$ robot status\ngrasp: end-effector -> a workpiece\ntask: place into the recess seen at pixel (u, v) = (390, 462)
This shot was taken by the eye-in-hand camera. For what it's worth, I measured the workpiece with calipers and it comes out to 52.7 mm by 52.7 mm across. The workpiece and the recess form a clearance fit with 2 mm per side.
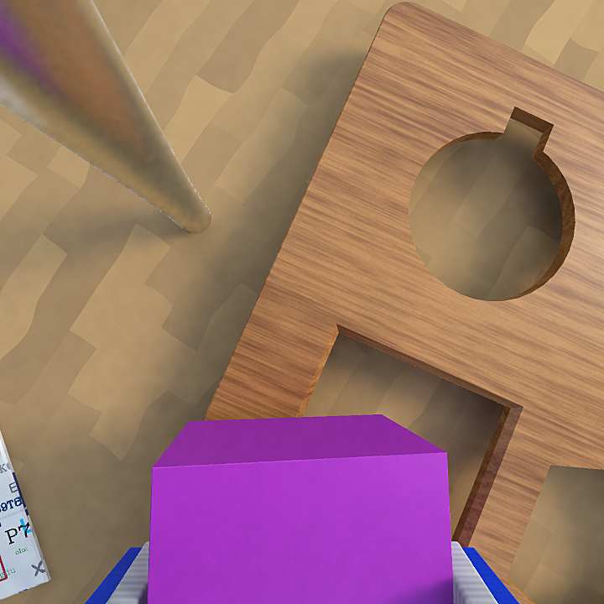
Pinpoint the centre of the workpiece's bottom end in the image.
[288, 519]
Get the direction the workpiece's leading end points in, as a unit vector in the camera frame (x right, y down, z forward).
[-0.13, 0.10, 0.99]
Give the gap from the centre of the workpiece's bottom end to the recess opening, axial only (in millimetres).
6.2 mm
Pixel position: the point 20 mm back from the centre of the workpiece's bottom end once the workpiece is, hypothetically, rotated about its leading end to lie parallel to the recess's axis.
[290, 573]
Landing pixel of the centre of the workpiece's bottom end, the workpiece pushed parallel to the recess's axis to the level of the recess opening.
[288, 507]
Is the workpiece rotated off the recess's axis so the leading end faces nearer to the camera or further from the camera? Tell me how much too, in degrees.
further, 2 degrees
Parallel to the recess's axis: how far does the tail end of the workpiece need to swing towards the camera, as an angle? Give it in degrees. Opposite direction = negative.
-2
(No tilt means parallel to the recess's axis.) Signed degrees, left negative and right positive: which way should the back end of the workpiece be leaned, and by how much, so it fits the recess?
-6°
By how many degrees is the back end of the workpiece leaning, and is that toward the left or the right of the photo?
6°, toward the right.
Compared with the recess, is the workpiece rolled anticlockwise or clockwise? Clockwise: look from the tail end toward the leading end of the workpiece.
anticlockwise
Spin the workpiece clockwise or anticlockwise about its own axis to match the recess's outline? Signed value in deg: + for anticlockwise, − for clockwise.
-24
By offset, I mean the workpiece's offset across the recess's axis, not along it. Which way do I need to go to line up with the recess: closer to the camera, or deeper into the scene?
Closer to the camera.
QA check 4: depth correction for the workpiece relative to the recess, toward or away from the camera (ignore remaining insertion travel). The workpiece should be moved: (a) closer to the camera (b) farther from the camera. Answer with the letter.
a
